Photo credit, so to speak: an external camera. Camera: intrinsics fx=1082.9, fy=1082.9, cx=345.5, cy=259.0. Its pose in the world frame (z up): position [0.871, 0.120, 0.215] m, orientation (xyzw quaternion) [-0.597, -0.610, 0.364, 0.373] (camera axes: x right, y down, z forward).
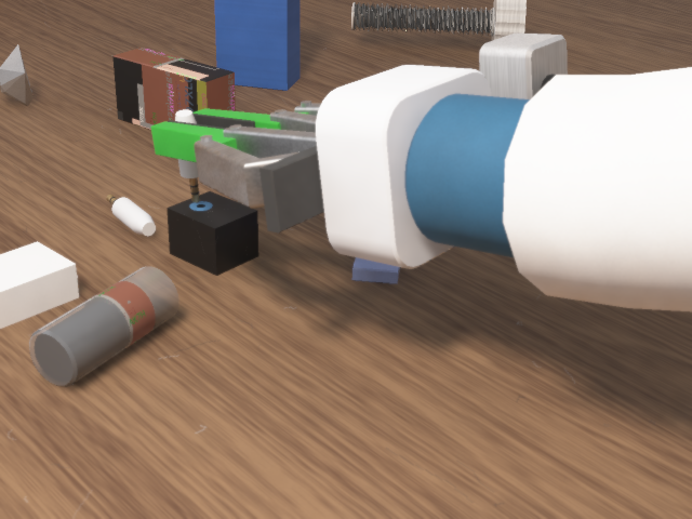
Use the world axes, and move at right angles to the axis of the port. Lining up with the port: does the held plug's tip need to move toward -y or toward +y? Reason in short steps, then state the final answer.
Move to the right ≈ 1.9 mm, along [-0.15, 0.99, 0.00]
Move further from the camera ≈ -1.9 mm, along [-0.99, -0.15, 0.00]
y: 1.9 × 0.99 + -1.9 × -0.15 = 2.2 mm
Answer: +y

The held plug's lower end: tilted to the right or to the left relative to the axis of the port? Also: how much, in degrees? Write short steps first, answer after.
Lower end at [196, 201]
30 mm back along its center line: [187, 138]
If it were straight, that would be at [193, 135]
The difference has a component of 5.9 px to the left
At about 2.42 px/mm, that's 5.9 / 2.42 = 2.4 mm
Its back end leans asin(2.4 / 30) = 5° that way, so its lower end points to the right
Answer: 5° right

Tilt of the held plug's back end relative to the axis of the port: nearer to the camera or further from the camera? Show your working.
Lower end at [196, 201]
30 mm back along its center line: [187, 138]
If it were straight, that would be at [193, 135]
The difference has a component of 2.1 px nearer to the camera
At about 0.85 px/mm, that's 2.1 / 0.85 = 2.5 mm
Its back end leans asin(2.5 / 30) = 5° that way, so its lower end points further from the camera
Answer: Nearer

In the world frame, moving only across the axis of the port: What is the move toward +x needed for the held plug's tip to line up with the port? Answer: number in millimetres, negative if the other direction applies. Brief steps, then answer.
Move to the right ≈ 1.9 mm, along [-0.15, 0.99, 0.00]
Move further from the camera ≈ -1.9 mm, along [-0.99, -0.15, 0.00]
x: 1.9 × -0.15 + -1.9 × -0.99 = 1.6 mm
Answer: 1.6

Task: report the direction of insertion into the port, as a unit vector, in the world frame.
[0.00, 0.00, -1.00]

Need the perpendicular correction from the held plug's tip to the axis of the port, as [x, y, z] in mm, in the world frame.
[1.6, 2.1, 0.0]

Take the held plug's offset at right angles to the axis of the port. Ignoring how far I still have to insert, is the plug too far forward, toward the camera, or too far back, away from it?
It's too far back.

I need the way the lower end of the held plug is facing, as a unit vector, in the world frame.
[-0.09, 0.07, -0.99]
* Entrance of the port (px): [201, 206]
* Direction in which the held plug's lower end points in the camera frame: [0.05, 0.84, 0.54]
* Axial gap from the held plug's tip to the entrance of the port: 1.3 mm
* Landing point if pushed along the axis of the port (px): [196, 204]
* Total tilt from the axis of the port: 7°
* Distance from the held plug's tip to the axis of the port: 2.7 mm
